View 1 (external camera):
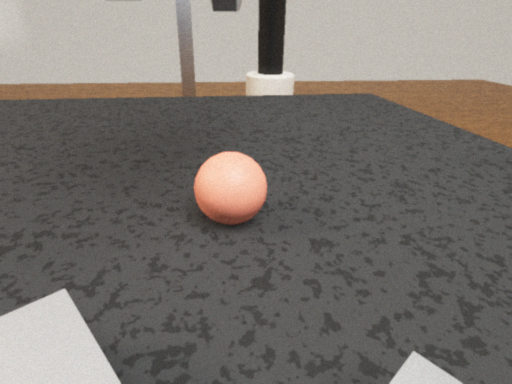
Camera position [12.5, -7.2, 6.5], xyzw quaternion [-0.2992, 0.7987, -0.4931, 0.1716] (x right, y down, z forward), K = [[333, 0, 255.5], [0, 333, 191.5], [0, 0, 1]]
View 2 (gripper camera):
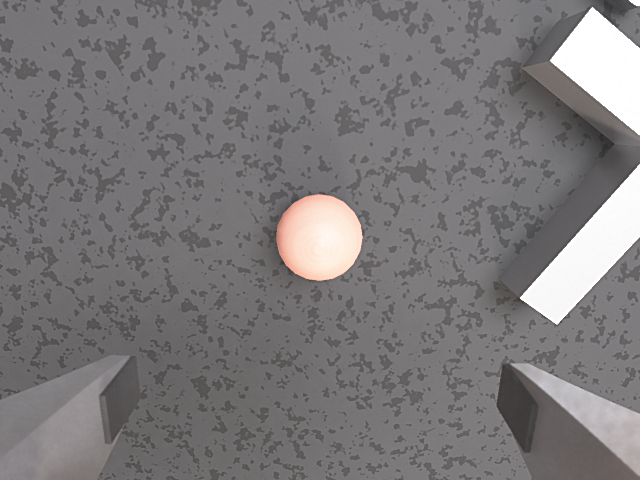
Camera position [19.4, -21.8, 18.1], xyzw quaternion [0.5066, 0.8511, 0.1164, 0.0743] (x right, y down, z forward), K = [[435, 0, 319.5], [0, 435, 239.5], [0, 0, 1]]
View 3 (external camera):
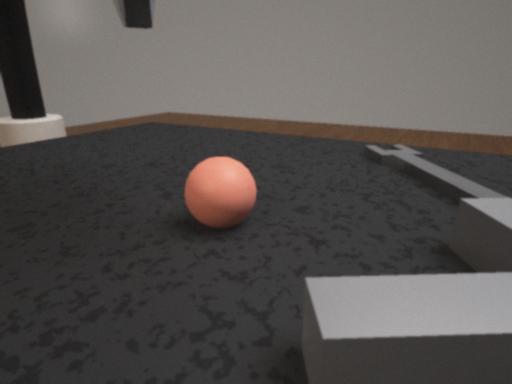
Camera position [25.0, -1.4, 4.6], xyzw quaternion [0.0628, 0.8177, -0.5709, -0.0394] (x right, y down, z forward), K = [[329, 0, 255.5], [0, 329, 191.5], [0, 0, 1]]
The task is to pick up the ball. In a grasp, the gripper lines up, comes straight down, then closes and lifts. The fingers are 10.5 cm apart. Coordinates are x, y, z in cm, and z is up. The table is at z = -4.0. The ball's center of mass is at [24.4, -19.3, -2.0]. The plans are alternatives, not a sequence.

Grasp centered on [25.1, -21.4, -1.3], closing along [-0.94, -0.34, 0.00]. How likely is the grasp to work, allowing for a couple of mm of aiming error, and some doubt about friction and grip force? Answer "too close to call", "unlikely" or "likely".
unlikely

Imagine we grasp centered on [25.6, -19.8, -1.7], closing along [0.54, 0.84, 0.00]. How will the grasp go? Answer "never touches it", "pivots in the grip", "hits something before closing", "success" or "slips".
success

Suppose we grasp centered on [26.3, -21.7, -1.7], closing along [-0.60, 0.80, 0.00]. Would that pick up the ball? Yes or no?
Yes

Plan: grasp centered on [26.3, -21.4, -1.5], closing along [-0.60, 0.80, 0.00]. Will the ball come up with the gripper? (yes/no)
yes

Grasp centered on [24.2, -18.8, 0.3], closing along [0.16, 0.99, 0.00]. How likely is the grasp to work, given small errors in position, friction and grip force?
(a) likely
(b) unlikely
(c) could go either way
b

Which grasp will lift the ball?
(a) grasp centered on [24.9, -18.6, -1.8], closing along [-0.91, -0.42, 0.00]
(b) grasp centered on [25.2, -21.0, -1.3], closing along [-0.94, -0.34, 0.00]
(a)

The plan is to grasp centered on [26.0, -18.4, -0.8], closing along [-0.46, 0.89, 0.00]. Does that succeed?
No

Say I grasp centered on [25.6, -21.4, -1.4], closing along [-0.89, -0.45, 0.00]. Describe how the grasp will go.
A finger catches its edge, and pushes it aside.
